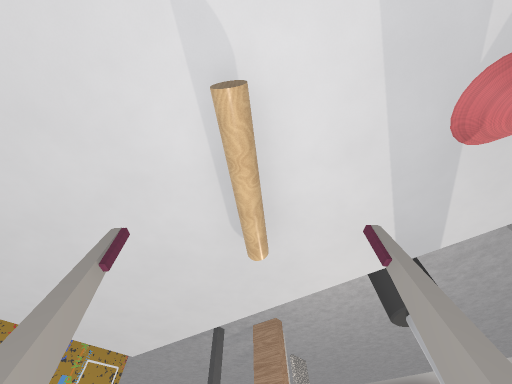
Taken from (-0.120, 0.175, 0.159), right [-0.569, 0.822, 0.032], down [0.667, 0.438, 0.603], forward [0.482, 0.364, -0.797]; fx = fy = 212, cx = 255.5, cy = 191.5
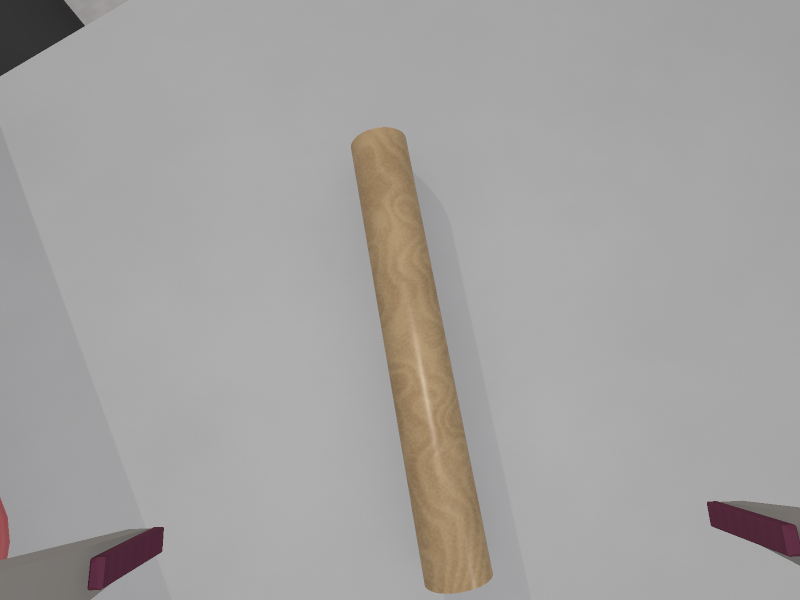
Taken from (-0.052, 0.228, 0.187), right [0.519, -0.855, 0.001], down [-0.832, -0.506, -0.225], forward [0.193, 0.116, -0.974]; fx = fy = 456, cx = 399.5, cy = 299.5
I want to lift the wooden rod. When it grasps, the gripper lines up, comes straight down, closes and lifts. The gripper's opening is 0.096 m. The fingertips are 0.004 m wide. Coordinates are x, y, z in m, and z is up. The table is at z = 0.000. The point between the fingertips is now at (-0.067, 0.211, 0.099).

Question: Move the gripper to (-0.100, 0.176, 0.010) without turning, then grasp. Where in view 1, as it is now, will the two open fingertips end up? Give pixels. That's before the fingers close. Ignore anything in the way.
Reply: (150, 64) and (308, 67)

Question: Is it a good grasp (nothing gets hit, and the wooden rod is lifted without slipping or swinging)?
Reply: No.

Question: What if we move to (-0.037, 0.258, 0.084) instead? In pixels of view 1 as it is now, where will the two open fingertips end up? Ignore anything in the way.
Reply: (206, 269) and (362, 266)

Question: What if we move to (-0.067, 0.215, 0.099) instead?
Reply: (138, 233) and (369, 230)
